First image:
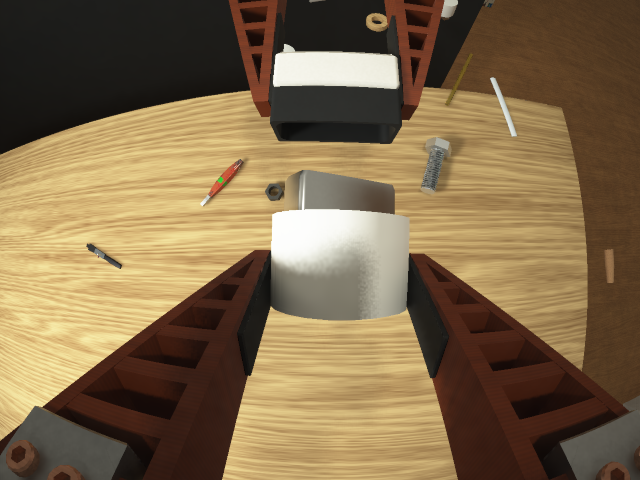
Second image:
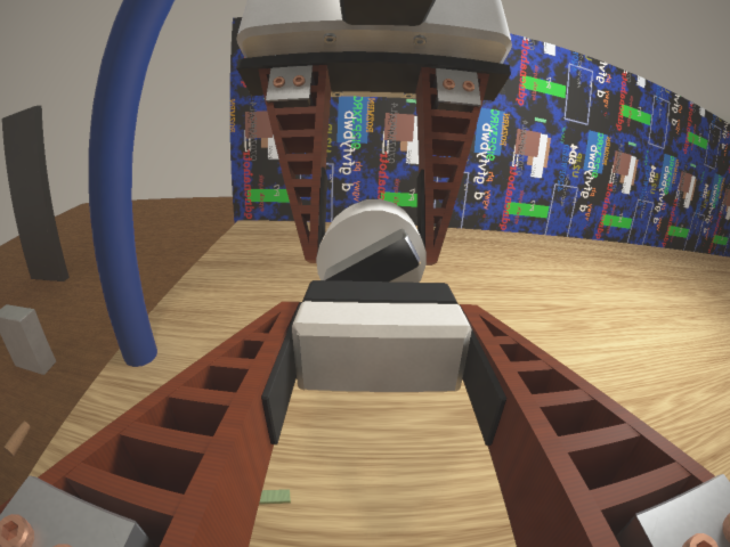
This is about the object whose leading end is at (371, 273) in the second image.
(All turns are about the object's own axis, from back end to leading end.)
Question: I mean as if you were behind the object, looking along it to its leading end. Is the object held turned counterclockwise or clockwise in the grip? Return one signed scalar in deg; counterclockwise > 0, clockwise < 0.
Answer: -31
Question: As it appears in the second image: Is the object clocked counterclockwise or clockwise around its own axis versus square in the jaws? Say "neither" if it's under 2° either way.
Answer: Counterclockwise
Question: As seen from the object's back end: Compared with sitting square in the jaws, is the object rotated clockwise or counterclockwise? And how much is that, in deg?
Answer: Clockwise, 31°
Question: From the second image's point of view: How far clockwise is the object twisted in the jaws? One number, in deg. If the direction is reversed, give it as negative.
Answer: -31
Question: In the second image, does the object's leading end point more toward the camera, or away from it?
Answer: Toward
